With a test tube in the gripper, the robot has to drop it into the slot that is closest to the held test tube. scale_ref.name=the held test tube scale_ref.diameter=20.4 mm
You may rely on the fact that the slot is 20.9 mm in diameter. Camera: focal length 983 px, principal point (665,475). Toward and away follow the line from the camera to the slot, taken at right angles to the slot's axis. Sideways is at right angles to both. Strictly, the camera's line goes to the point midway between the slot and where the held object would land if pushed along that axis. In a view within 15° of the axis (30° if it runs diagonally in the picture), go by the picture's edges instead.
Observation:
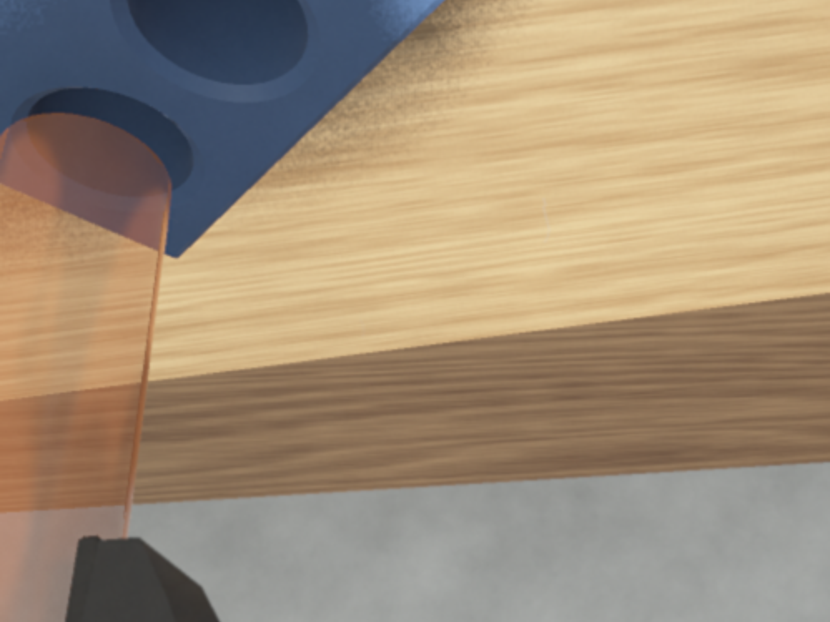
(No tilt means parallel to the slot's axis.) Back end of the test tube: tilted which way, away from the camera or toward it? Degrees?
Toward the camera, 4.0°
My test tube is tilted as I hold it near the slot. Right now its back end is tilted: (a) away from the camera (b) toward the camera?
b
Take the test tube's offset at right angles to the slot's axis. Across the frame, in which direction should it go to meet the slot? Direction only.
right
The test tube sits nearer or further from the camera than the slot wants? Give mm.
Nearer, 4.1 mm.
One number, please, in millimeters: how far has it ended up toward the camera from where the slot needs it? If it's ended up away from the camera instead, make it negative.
+4.1 mm
